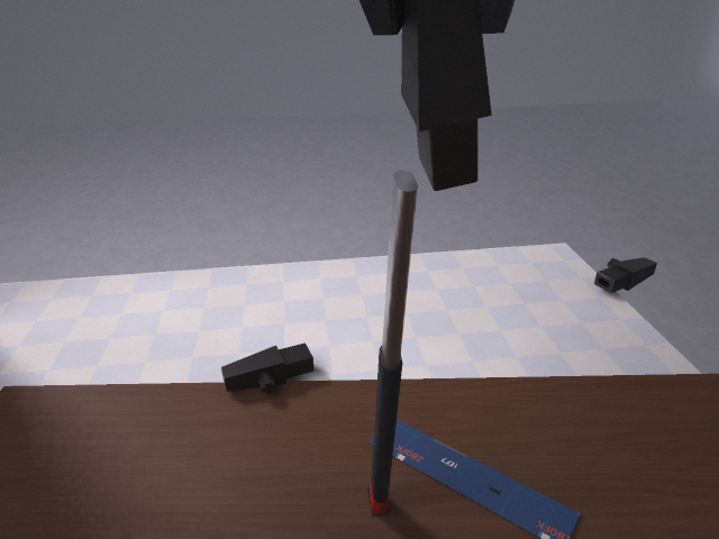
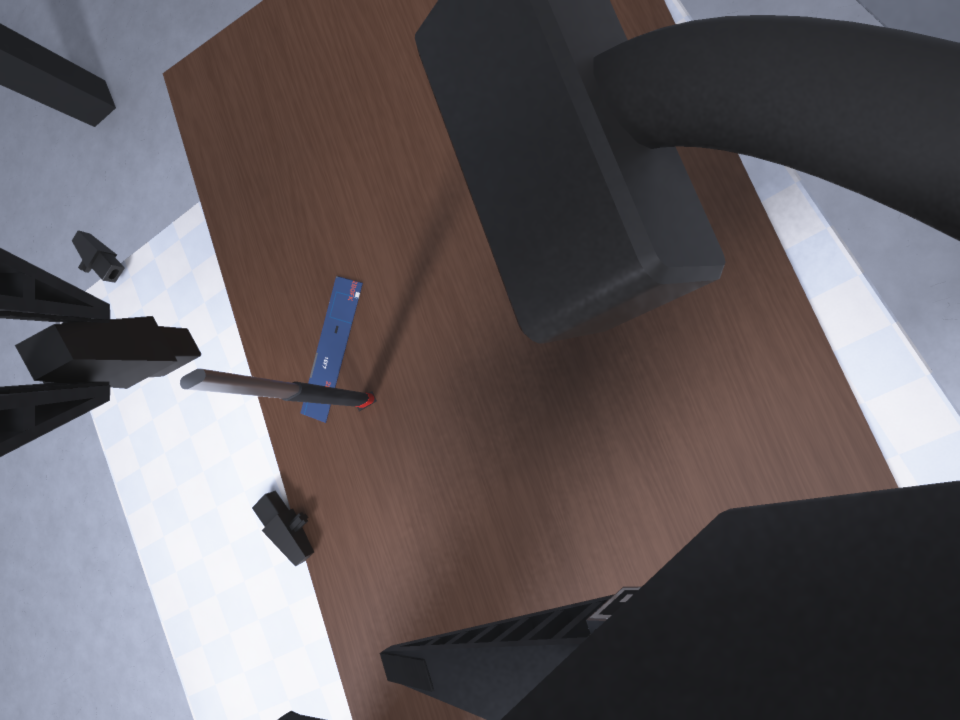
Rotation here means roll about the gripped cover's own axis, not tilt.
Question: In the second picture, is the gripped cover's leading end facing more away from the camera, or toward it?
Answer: away
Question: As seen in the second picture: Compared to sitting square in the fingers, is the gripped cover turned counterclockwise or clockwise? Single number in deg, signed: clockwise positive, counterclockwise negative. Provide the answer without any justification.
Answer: -29
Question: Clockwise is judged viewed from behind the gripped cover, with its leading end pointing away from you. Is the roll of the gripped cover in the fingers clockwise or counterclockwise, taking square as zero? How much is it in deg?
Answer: 29° counterclockwise
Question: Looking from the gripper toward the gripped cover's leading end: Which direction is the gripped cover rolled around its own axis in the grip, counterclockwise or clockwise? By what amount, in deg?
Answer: 29° counterclockwise
